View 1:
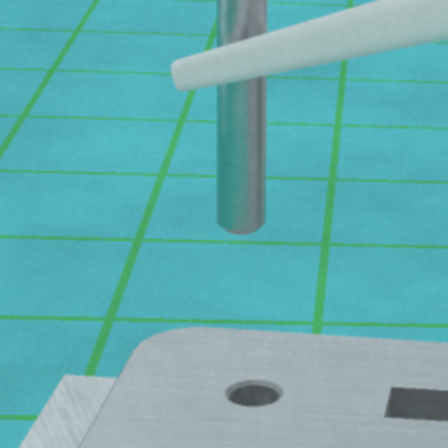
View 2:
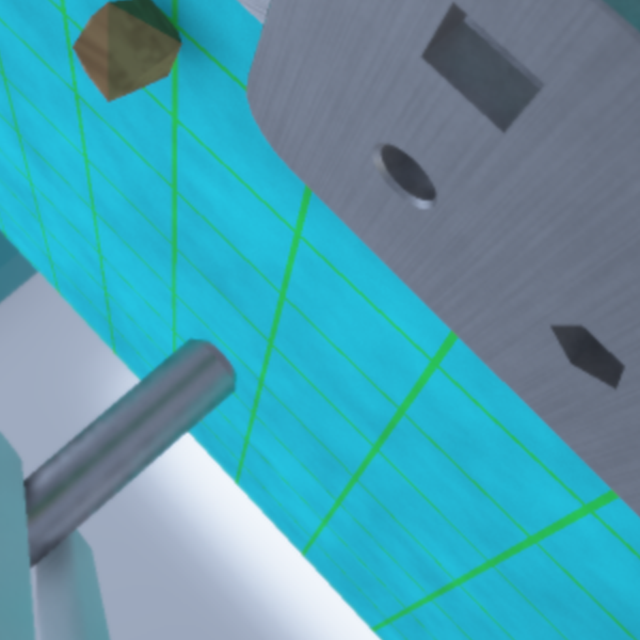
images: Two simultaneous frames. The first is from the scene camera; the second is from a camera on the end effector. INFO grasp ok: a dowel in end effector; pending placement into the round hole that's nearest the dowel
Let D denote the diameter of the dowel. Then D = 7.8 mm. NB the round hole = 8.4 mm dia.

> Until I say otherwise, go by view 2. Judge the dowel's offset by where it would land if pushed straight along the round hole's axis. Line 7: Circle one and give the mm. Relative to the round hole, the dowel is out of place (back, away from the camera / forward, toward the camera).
Back, away from the camera, 2 mm
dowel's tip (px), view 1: [241, 228]
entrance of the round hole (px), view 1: [254, 393]
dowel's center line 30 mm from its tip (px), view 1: [242, 50]
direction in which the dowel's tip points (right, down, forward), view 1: [-0.05, 0.95, 0.31]
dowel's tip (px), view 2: [219, 358]
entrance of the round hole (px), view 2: [404, 176]
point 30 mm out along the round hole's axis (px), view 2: [213, 339]
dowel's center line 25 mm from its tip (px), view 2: [53, 501]
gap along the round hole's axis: 30 mm
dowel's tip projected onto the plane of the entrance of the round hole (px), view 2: [411, 193]
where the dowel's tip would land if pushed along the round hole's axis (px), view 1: [240, 397]
